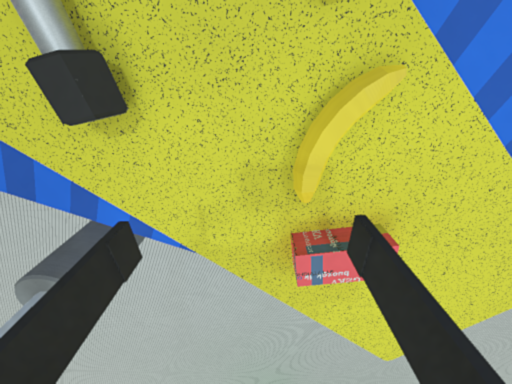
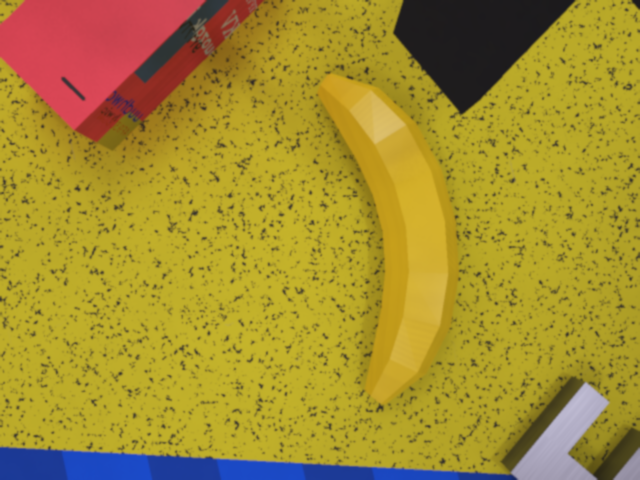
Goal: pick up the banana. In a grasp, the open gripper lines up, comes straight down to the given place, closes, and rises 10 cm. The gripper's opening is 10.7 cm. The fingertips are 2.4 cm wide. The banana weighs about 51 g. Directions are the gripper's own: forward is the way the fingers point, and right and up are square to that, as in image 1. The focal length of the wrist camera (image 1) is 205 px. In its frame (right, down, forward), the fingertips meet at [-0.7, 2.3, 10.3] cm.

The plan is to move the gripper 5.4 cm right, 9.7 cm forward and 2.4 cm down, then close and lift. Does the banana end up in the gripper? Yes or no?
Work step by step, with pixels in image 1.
Open fingertips: [250, 190] and [362, 187]
Their height above the table: 0.7 cm
Way in: clear.
The fingers overlap it by 1.5 cm from their tips.
Width at the pads: 2.4 cm
Once gripped, the pads press on it about 10° from head-on.
Weight: about 51 g
Center of mass: [331, 136], 5.1 cm horizontally from the middle of where it's gripped
The pads can hold that.
Answer: Yes

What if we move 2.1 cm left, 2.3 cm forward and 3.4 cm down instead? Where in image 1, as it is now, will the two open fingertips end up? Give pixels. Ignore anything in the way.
[139, 256] and [296, 252]

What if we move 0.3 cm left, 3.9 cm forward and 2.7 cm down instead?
[171, 233] and [317, 229]

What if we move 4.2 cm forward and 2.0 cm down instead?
[175, 222] and [321, 218]

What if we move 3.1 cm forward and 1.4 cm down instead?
[166, 225] and [327, 221]
